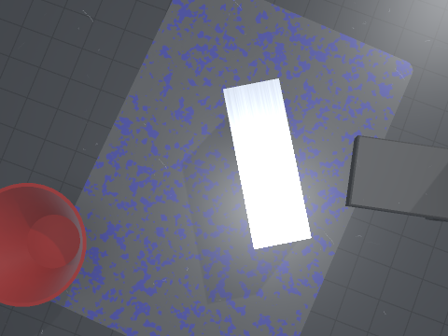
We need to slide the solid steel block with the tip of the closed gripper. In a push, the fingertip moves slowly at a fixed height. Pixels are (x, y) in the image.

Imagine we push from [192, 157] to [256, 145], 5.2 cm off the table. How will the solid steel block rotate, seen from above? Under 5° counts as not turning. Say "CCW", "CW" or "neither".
CW

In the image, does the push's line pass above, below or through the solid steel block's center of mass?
Above it
